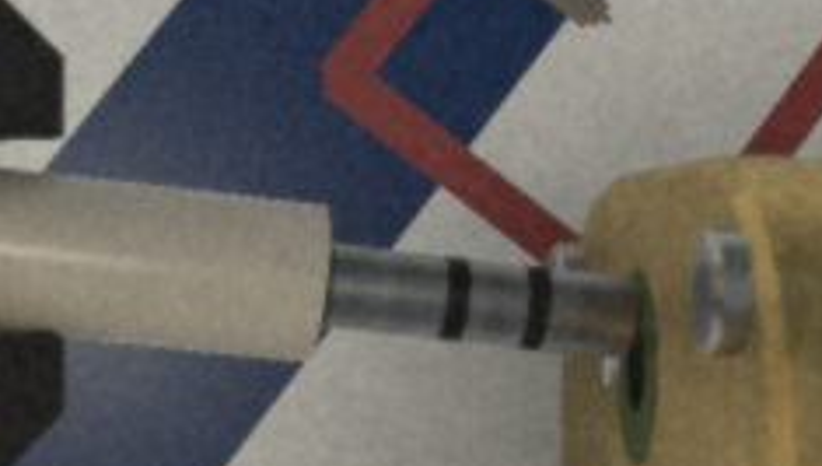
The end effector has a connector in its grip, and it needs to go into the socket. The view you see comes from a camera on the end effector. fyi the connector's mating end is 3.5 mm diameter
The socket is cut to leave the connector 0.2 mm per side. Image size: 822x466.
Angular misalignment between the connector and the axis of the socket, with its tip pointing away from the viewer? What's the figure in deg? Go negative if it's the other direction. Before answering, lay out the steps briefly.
If it were straight, the connector would be seen about 78° from end-on
It's seen about 74° from end-on
Its back end leans 78 - 74 = 4° toward the viewer, so its tip points away from the viewer
So: +4

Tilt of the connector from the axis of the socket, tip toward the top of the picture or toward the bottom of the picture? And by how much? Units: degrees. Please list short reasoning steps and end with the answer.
Tip at [635, 319]
20 mm back along its center line: [171, 267]
If it were straight, that would be at [165, 317]
The difference has a component of 49.3 px toward the top of the picture
At about 24.32 px/mm, that's 49.3 / 24.32 = 2.0 mm
Its back end leans asin(2.0 / 20) = 6° that way, so its tip points toward the bottom of the picture
So: 6° down

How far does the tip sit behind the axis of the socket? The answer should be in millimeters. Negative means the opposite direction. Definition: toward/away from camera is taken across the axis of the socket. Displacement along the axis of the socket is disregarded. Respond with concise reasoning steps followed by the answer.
Tip at [635, 319], socket at [636, 367]
Gap along the axis ≈ 1.0 mm
Pushed straight in, it lands at [658, 319]
Its miss has a component of 21.8 px toward the viewer
Scale that way ≈ 4.84 px/mm
Offset = 21.8 / 4.84 = 4.5 mm
So: -4.5
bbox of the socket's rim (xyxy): [627, 322, 646, 411]
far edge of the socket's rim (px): [627, 366]
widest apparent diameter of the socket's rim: 89 px
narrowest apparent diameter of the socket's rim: 18 px
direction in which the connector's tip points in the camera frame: [0.96, 0.13, 0.24]
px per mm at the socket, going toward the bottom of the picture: 22.6
